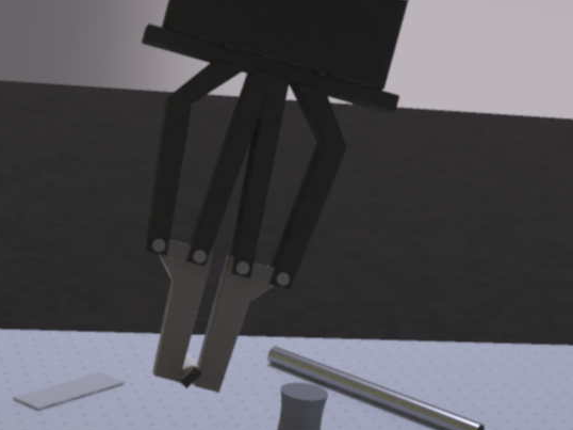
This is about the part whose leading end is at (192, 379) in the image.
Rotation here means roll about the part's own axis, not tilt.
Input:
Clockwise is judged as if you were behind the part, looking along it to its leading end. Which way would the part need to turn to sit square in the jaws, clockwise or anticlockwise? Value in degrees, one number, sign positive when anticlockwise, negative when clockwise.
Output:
-31

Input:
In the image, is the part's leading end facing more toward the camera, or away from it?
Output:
Toward

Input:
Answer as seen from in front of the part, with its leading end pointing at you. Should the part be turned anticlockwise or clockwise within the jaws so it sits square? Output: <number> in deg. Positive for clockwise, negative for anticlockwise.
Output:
-31
